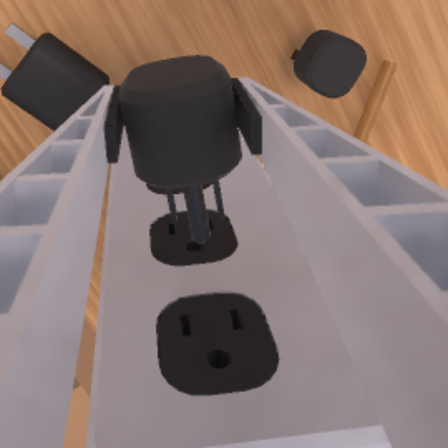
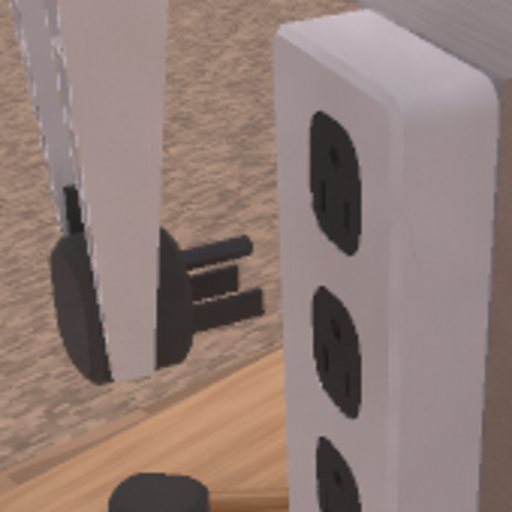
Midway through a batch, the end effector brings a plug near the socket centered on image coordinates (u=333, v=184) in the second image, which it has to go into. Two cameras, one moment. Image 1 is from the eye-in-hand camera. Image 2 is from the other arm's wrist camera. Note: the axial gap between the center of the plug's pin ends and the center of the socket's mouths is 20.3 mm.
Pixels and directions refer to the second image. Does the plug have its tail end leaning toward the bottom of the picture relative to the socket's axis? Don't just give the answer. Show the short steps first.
Tip at x=250, y=268
30 mm back along its center line: x=124, y=300
If it were straight, that would be at x=121, y=296
The difference has a component of 4.4 px toward the bottom of the picture
At about 4.66 px/mm, that's 4.4 / 4.66 = 0.9 mm
Its tail end leans asin(0.9 / 30) = 2° that way, so its tip points toward the top of the picture
So: yes

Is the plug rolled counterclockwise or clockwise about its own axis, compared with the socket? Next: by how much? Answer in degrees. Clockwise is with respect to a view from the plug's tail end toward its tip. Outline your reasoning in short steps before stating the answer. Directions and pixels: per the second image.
Across its tip, its midline runs from x=249, y=235 to x=251, y=300
Matched to the socket, that would run from x=248, y=234 to x=251, y=301
So it's rolled about 2° clockwise
So: 2 degrees clockwise

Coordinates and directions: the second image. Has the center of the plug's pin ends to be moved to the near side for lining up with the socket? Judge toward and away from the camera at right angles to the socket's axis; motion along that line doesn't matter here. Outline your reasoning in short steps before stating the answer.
The second image: tip at x=250, y=268, socket at x=333, y=184
The first image: tip at x=199, y=225, socket at x=214, y=337
Let g be the gap along the axis, d the offset away from the second image's camera, and s the offset downward in the second image
s ≈ 14.2 mm
In the second image it looks 21.5 mm out along the axis: 0.93 g + 0.38 d - 0.01 s = 21.5
In the first image it looks -1.1 mm across the axis (right is positive): 0.85 d - 0.52 s = -1.1
Solving: g = 20.3 mm, d = 7.4 mm
So: yes

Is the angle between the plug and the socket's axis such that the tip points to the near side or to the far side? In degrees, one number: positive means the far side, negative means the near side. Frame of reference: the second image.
+4

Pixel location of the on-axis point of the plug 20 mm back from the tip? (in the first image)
x=186, y=156

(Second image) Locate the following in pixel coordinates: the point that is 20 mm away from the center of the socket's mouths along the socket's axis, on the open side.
x=249, y=201

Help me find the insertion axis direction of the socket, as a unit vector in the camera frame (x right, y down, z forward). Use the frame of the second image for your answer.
[0.94, -0.24, 0.26]

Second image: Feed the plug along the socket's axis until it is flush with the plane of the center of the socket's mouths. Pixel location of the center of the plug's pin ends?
x=333, y=250

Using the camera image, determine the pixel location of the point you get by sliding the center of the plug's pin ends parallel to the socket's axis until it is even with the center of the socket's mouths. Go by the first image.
x=205, y=290
